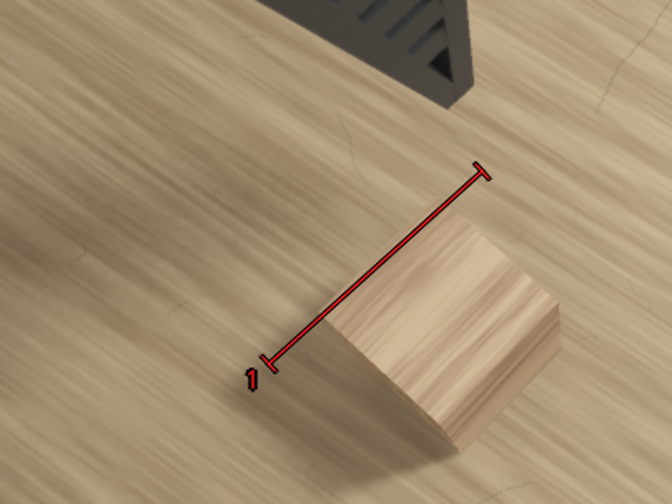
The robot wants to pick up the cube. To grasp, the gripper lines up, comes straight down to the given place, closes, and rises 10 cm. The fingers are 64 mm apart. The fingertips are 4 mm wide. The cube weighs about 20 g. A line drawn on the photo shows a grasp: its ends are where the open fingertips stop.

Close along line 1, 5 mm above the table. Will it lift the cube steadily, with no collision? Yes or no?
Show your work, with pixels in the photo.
Open fingertips: [268, 363] and [482, 171]
Way in: clear.
Between the pads: nothing. They close 7 mm to the side of it.
Answer: No
